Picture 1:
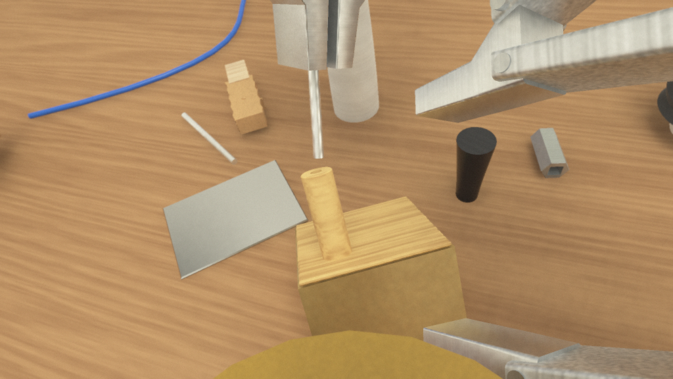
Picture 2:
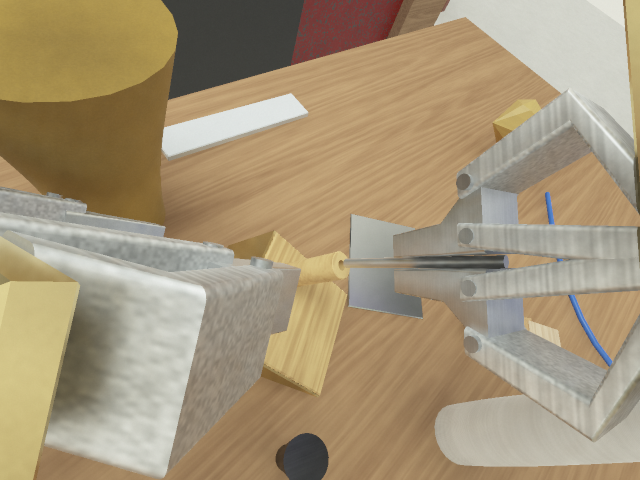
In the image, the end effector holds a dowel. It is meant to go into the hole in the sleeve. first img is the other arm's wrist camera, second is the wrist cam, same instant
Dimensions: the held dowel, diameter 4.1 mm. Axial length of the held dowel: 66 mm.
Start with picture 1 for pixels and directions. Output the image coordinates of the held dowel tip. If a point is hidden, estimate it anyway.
(318, 157)
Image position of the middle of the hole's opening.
(316, 171)
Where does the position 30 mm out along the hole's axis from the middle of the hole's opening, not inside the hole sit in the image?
(296, 97)
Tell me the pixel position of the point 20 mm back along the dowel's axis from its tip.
(315, 105)
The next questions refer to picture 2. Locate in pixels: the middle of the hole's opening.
(341, 265)
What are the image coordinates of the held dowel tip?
(346, 263)
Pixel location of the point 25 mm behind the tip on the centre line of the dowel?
(393, 262)
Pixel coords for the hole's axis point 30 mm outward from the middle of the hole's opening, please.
(399, 253)
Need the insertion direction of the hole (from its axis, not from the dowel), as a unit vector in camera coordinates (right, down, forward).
[-0.75, 0.19, 0.63]
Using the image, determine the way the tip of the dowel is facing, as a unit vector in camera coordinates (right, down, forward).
[-0.68, 0.05, 0.73]
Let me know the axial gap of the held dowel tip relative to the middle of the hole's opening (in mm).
6.1 mm
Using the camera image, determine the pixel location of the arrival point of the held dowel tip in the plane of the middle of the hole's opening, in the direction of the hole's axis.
(336, 265)
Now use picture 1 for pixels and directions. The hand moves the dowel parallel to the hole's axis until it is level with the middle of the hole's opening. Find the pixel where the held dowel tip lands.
(322, 172)
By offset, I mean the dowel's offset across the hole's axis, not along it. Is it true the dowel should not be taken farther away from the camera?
No
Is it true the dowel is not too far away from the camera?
Yes
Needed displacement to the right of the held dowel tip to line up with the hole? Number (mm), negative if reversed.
-2.4
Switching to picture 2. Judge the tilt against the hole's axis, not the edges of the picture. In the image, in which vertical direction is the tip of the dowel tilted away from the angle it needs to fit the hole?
Up
